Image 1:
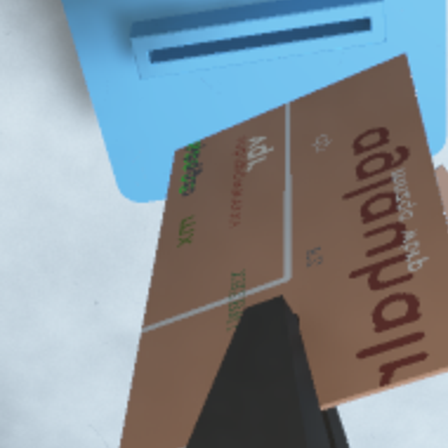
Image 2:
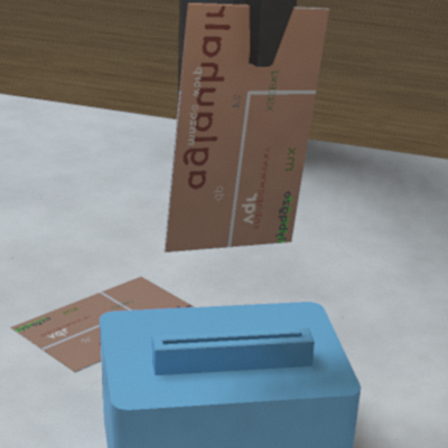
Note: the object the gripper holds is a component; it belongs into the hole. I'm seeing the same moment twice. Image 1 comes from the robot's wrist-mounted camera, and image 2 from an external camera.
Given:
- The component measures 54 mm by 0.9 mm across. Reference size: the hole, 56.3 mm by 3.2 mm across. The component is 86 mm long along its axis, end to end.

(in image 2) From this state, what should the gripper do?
Swing the component's back end 5° to the left and 5° toward the viewer, pivoting on its tip. Roll it 18° clockwise, as seen from its back end. Move the component 0.30 cm to the right. Then push it straight in.
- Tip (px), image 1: (286, 104)
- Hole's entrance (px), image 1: (260, 40)
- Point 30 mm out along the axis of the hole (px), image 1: (268, 88)
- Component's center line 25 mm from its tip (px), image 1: (286, 169)
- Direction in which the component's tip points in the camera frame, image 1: [-0.02, -0.70, 0.72]
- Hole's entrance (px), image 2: (233, 338)
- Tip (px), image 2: (229, 247)
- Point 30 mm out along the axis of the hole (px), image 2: (236, 270)
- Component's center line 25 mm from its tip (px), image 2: (238, 182)
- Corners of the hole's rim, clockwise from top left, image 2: (162, 339), (301, 332), (303, 336), (163, 344)
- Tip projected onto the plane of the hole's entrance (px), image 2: (226, 338)
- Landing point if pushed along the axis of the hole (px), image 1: (272, 38)
